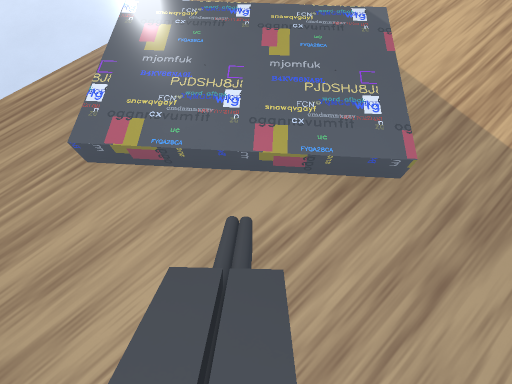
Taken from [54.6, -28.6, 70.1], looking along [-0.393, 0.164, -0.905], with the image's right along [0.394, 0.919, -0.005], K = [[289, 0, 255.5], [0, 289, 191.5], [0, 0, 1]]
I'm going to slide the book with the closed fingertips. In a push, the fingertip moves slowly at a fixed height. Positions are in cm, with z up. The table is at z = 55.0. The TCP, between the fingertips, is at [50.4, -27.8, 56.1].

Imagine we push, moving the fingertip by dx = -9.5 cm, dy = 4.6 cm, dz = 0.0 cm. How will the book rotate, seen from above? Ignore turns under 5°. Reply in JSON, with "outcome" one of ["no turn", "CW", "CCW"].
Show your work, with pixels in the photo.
The push goes from [239, 235] to [251, 80].
In the photo, it goes mostly up.
The center of mass is at [248, 78].
The push's line passes through the center of mass.
Pushing up, through the center of mass, slides it with almost no turn.
Answer: {"outcome": "no turn"}
